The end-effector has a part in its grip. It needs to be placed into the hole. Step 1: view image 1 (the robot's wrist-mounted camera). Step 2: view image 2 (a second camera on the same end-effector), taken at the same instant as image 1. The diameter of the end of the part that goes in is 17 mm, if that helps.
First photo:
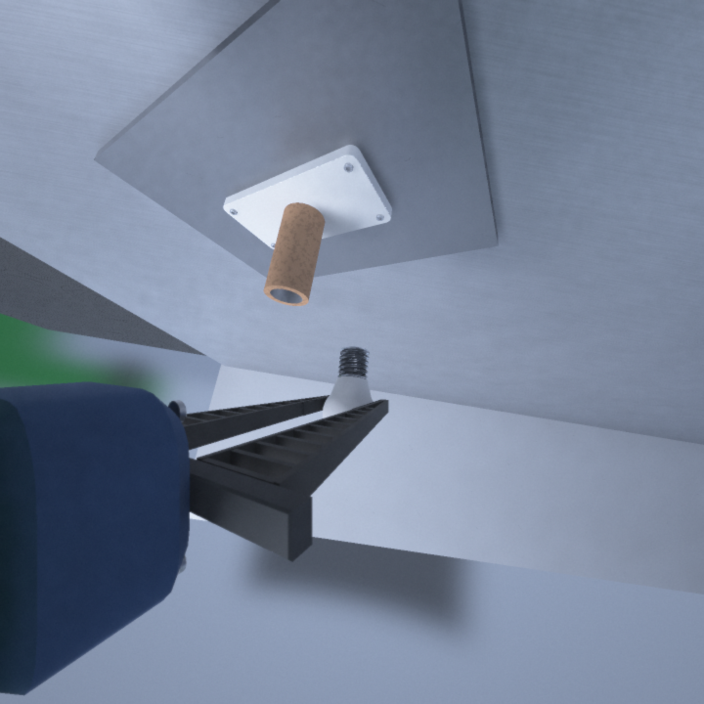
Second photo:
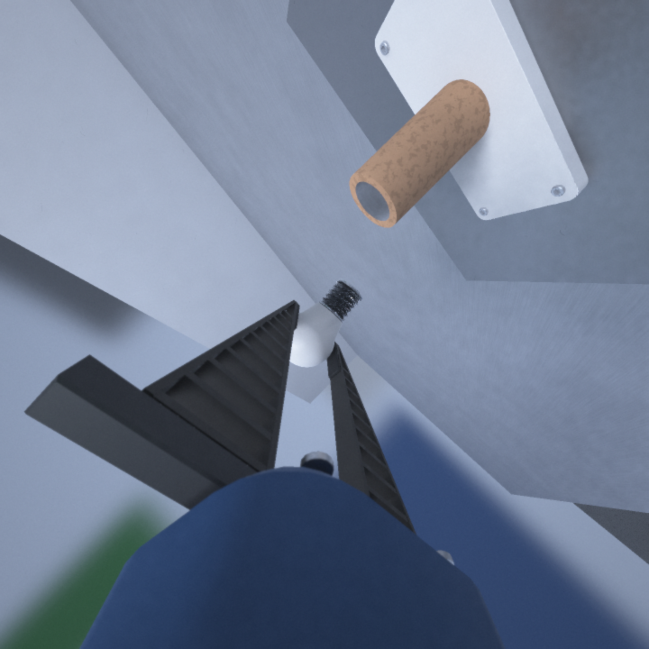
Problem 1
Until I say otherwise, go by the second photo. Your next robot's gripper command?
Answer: Tilt the part's back end 4° toward the top of the picture, pivoting on its leading end. Move the part 20.4 mm toward the top of the picture and 38.3 mm nearer to the camera. Then push it straight in.

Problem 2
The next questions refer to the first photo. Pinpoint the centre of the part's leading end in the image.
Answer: x=354, y=350

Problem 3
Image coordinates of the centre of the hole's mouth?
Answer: x=286, y=296

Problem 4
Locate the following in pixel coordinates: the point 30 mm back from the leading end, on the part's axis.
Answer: x=350, y=403

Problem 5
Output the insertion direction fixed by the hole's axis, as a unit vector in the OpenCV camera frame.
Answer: [0.15, -0.95, 0.26]

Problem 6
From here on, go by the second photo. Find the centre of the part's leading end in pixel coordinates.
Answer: x=351, y=288

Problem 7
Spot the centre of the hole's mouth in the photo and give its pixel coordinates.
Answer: x=372, y=202

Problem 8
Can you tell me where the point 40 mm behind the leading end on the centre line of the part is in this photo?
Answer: x=301, y=346

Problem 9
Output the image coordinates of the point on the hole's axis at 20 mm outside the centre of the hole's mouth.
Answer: x=335, y=238

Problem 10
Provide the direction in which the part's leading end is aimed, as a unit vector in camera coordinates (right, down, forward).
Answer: [0.65, -0.76, 0.04]

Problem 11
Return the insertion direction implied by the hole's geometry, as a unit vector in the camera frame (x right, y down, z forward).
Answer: [0.70, -0.71, 0.06]

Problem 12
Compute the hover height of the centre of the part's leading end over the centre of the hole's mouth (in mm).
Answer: 20.4 mm

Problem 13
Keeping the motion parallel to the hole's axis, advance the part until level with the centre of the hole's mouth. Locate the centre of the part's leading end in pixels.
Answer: x=377, y=261

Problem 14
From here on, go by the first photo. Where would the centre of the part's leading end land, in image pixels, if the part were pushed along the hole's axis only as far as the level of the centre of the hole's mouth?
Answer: x=360, y=317

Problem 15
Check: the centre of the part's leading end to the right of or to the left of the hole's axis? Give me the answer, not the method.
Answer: right

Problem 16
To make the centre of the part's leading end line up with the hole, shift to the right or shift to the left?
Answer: left
